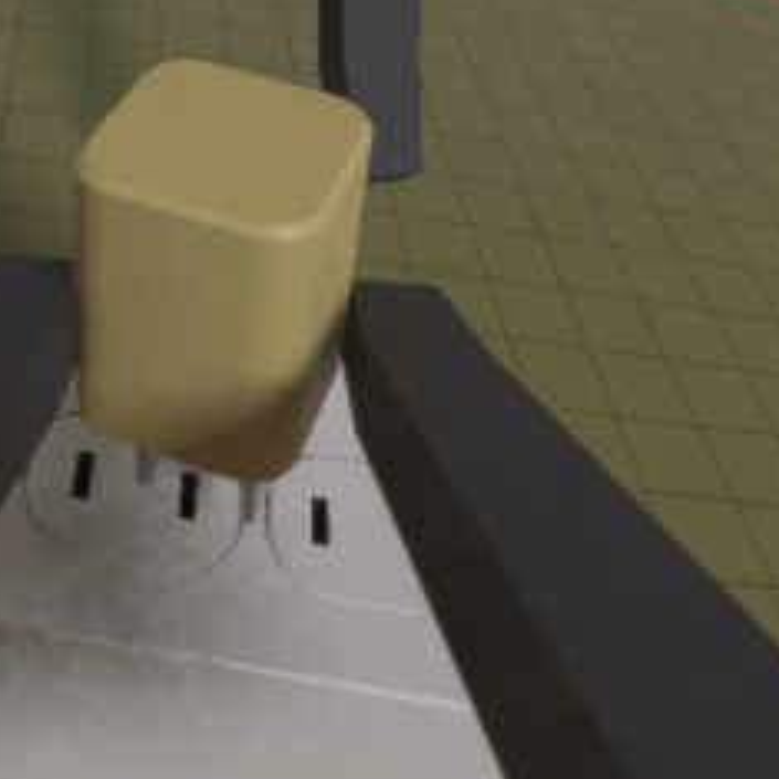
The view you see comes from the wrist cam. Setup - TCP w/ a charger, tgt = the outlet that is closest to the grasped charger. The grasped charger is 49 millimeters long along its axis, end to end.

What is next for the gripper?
Tilt the charger's top 9.9° right and 2.1° to the far side, pivoting on its tip. Twist it 19.1° counterclockwise, as seen from its top. Move the charger 7 mm left and 2 mm to the far side. Then guide it straight in.

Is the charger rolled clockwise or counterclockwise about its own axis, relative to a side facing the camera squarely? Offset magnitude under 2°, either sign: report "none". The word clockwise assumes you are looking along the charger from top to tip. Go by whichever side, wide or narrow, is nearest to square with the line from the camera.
Clockwise

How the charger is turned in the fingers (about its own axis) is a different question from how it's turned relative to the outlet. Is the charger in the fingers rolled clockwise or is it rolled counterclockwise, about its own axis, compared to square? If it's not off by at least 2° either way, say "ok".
Clockwise
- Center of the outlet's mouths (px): (136, 485)
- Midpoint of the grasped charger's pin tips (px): (203, 485)
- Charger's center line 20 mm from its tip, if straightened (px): (245, 360)
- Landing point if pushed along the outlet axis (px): (191, 522)
